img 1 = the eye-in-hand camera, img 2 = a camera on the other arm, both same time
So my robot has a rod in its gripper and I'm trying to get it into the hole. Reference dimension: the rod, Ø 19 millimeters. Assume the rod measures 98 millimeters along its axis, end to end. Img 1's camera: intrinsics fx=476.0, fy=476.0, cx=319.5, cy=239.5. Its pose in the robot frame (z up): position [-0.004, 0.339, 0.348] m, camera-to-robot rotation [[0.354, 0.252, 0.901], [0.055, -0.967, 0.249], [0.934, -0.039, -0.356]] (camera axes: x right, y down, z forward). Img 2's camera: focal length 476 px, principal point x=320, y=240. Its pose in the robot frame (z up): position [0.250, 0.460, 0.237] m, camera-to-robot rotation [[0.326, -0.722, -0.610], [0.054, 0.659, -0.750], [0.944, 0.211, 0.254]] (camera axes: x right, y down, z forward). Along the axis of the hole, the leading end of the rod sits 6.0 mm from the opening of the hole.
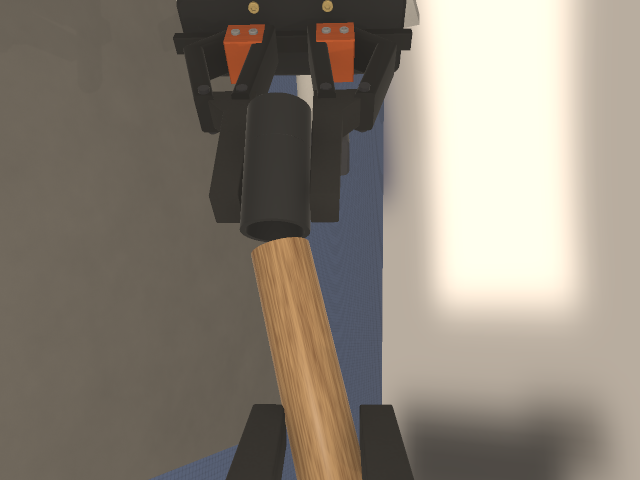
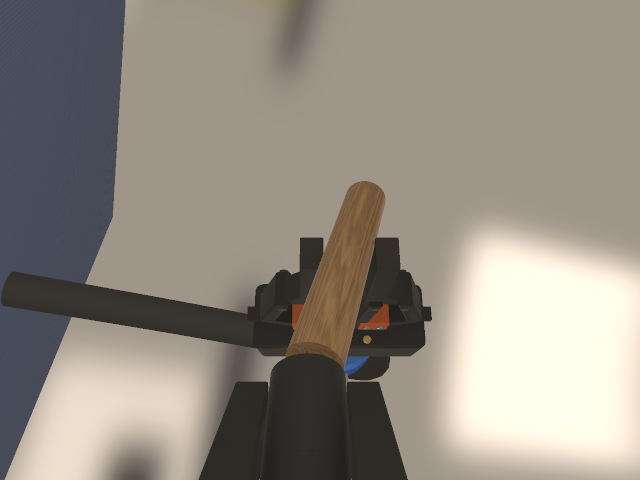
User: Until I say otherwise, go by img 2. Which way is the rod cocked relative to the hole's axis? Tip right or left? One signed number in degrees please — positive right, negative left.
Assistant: -13.7
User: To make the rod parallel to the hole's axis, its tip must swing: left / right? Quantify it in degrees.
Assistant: Right, 13.7°
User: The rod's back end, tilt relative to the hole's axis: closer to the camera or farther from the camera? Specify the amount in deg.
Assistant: Closer, 1.1°
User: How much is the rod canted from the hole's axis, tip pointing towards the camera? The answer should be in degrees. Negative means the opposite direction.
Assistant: -1.1
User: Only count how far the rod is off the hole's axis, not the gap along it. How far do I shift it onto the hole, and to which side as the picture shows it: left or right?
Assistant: 1.9 mm to the left
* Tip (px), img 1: x=280, y=248
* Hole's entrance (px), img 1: x=275, y=231
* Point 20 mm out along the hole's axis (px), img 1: x=273, y=291
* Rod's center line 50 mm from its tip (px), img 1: x=316, y=409
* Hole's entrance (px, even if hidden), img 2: x=308, y=378
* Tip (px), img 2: x=314, y=362
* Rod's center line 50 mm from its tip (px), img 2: x=345, y=262
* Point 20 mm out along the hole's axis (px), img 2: x=309, y=328
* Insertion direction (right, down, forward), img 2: [0.00, 0.60, -0.80]
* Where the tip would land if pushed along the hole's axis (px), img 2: x=314, y=378
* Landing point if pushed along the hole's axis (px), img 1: x=280, y=231
